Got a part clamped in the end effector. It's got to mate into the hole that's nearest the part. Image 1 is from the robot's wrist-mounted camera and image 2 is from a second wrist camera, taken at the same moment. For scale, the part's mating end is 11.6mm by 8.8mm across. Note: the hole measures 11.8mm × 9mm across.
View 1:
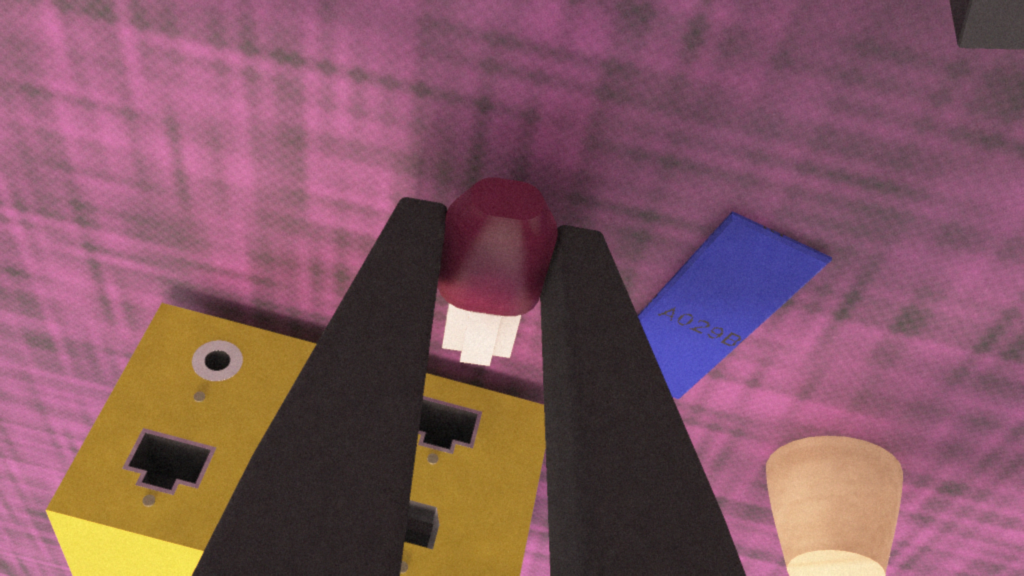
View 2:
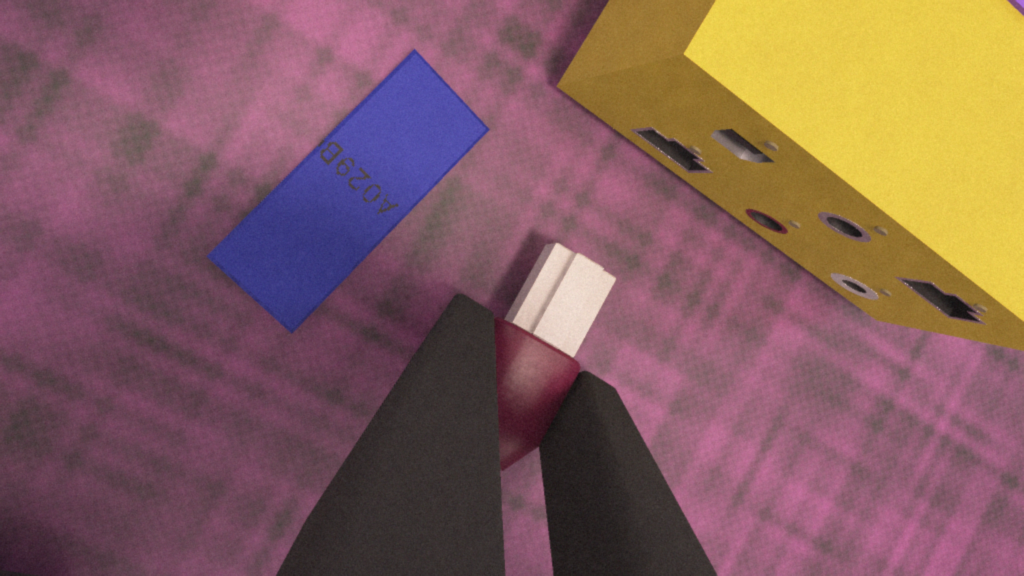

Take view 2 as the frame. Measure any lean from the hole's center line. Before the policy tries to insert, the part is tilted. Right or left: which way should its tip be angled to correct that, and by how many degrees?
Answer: Right, 2 degrees

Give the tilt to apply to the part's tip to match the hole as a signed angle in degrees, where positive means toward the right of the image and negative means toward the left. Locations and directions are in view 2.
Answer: +2°

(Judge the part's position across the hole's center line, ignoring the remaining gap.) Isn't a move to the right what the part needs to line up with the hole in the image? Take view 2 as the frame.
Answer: Yes

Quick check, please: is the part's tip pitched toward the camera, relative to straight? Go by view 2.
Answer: No

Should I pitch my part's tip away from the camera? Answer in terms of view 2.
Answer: No.

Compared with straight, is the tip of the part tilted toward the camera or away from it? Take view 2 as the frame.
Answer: The tip is tilted 2° away from the camera.

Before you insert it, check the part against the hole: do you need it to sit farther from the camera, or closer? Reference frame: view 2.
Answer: Closer

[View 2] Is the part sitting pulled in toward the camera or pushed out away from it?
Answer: Pushed out away from the camera, 2.8 mm.
